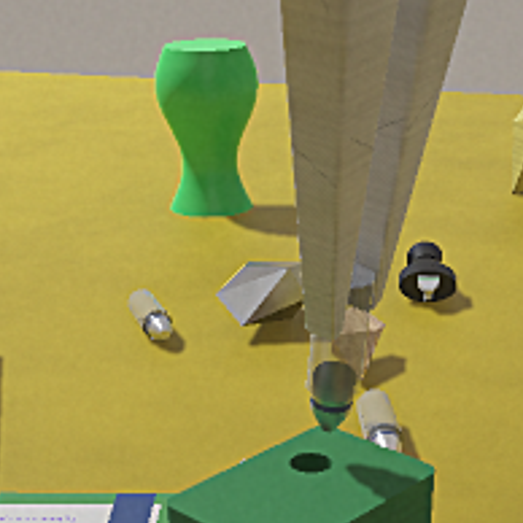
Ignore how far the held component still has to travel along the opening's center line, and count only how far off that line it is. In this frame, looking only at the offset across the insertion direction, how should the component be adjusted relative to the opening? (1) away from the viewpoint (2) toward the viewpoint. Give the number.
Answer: 2
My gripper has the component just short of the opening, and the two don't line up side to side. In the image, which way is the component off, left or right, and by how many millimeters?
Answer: Right, 3 mm
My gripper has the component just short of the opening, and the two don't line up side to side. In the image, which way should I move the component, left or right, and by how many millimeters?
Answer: Left, 3 mm
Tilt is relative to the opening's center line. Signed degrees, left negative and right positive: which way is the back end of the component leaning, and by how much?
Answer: +5.0°
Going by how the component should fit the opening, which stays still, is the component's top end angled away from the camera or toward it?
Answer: The top end is angled 9.4 degrees toward the camera.
